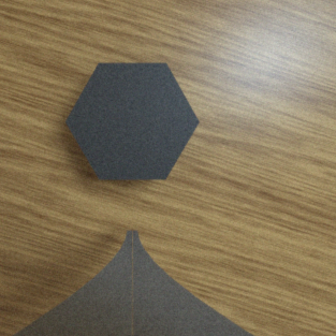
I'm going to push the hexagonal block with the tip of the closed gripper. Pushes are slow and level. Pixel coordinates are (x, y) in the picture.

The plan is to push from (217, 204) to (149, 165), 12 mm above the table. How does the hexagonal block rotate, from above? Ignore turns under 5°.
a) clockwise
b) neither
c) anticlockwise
a
